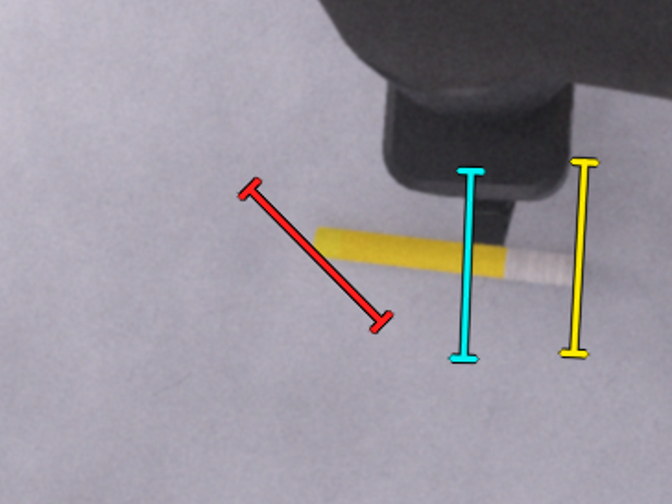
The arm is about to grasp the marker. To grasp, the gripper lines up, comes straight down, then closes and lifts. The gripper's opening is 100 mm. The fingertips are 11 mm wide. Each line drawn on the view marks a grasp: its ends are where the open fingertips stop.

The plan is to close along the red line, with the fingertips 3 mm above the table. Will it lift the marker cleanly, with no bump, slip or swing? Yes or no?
No
